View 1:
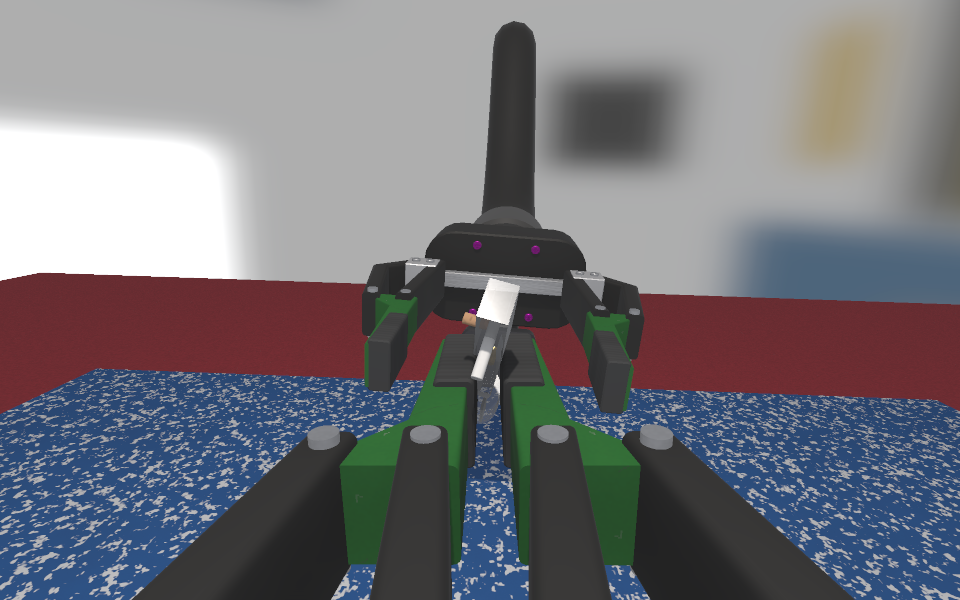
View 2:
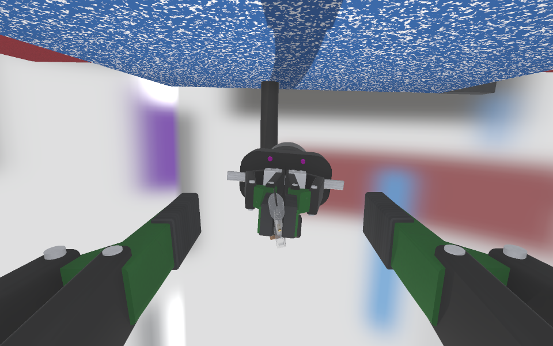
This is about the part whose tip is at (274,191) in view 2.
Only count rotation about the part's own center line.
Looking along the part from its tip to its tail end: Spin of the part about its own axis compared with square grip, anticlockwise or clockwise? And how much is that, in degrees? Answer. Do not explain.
anticlockwise, 17 deg
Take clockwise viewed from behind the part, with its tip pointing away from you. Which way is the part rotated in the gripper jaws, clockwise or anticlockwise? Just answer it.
clockwise
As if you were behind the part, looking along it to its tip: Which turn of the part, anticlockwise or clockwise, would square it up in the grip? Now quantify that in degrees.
anticlockwise, 17 deg
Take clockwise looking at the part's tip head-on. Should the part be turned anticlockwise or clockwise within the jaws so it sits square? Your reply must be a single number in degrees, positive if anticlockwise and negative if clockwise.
-17
